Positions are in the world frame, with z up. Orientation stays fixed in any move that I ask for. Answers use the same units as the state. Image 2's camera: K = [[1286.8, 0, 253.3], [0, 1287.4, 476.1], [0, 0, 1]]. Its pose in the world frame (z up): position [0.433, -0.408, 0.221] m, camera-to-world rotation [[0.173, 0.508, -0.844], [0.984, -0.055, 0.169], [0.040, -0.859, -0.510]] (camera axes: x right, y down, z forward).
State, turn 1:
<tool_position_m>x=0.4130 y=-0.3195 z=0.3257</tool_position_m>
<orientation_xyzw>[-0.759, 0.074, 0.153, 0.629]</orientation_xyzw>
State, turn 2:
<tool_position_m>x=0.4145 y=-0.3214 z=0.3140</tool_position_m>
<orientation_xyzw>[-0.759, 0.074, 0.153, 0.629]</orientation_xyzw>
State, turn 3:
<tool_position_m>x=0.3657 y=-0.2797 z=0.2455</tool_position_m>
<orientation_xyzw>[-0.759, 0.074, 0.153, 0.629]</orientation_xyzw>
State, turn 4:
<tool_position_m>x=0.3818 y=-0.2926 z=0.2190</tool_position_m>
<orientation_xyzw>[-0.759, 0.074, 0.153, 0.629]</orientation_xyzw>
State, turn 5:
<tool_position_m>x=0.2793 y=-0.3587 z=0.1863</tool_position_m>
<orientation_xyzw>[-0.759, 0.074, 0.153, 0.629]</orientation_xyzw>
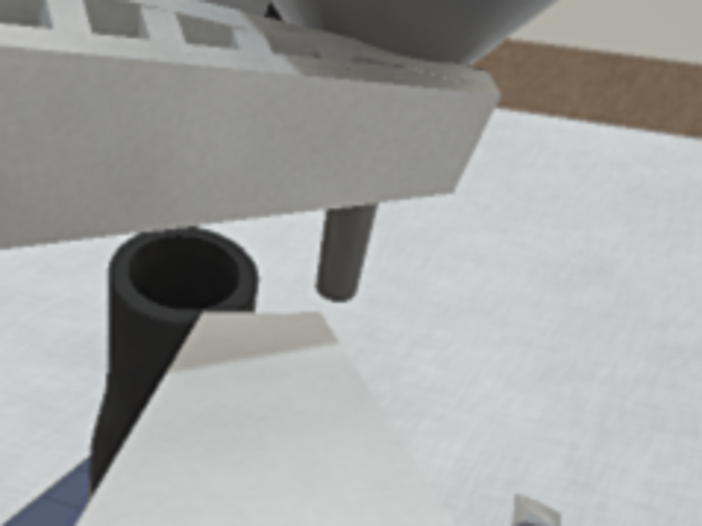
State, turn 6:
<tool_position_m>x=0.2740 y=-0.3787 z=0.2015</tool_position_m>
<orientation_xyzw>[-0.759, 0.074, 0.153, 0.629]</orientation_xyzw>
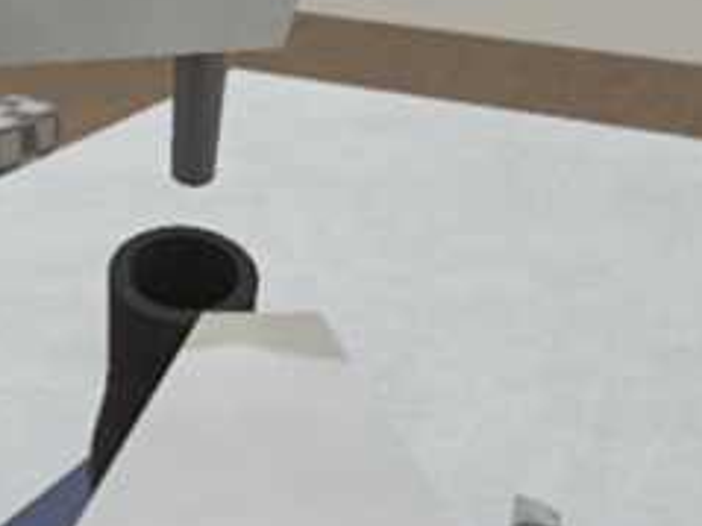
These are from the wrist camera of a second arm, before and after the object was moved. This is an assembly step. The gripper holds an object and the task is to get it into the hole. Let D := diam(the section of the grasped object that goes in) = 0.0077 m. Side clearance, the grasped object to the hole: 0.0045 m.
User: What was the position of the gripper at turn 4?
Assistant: x=0.3818 y=-0.2926 z=0.2190
